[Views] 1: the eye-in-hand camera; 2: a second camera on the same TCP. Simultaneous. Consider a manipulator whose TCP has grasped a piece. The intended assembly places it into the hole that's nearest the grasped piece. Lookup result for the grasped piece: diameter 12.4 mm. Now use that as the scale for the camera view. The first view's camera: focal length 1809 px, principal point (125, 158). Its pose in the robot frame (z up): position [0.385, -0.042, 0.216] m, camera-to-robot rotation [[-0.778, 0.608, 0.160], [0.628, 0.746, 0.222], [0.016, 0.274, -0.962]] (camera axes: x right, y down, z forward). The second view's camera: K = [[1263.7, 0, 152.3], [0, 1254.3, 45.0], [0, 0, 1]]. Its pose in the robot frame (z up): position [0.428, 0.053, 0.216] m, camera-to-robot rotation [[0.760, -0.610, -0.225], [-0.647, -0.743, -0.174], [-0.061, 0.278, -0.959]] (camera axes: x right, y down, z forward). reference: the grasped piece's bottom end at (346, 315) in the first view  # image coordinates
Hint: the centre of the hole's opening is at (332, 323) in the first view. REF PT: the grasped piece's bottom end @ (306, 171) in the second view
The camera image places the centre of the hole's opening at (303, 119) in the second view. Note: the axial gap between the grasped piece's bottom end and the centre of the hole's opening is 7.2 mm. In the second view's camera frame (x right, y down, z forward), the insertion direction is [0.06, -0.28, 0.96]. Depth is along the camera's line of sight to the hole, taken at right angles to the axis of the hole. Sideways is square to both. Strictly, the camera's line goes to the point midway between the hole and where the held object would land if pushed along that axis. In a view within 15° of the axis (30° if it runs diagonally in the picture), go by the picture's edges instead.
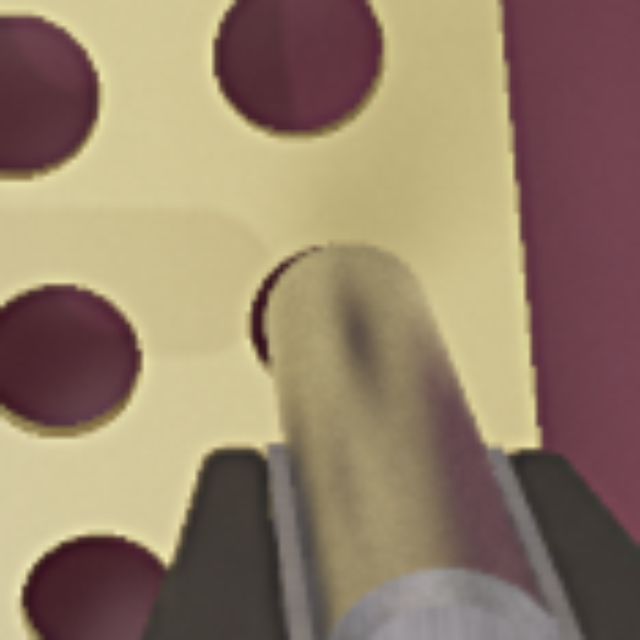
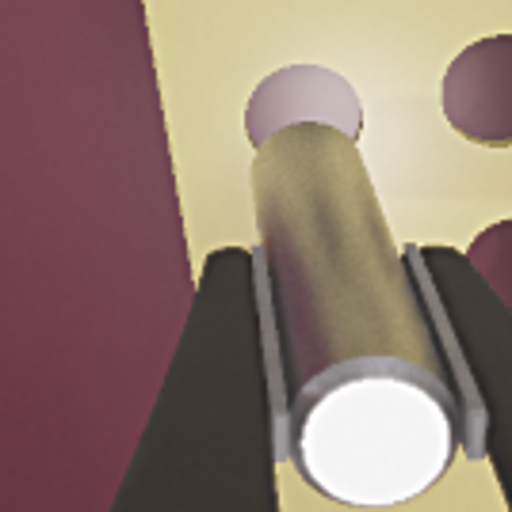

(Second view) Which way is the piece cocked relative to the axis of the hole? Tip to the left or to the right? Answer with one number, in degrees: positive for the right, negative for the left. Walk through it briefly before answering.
Tip at (306, 171)
50 mm back along its center line: (372, 430)
If it were straight, that would be at (345, 431)
The difference has a component of 27.1 px to the right
At about 14.17 px/mm, that's 27.1 / 14.17 = 1.9 mm
Its back end leans asin(1.9 / 50) = 2° that way, so its tip points to the left
=> -2
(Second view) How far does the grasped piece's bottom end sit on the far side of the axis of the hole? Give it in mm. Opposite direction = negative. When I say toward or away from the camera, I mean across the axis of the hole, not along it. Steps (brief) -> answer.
The second view: tip at (306, 171), hole at (303, 119)
The first view: tip at (346, 315), hole at (332, 323)
Let g be the gap along the axis, d the offset away from the second view's camera, and s the offset to the right in the second view
s ≈ -0.6 mm
In the second view it looks 5.6 mm out along the axis: 0.34 g + 0.94 d + 0.01 s = 5.6
In the first view it looks -0.3 mm out along the axis: 0.38 g - 0.91 d - 0.18 s = -0.3
Solving: g = 7.1 mm, d = 3.4 mm
=> 3.4
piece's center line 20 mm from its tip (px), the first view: (375, 424)
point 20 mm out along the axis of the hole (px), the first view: (368, 427)
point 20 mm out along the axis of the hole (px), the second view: (314, 186)
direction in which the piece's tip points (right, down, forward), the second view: [0.02, -0.28, 0.96]
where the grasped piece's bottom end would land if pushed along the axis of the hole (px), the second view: (302, 147)
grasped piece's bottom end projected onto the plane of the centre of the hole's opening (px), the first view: (334, 282)
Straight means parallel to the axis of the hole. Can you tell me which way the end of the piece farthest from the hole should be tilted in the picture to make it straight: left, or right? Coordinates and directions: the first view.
Right
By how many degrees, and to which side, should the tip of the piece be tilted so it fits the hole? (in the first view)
2° to the left
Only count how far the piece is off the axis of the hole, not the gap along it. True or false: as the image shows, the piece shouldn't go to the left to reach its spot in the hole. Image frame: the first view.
False
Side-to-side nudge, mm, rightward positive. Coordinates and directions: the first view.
-1.3 mm
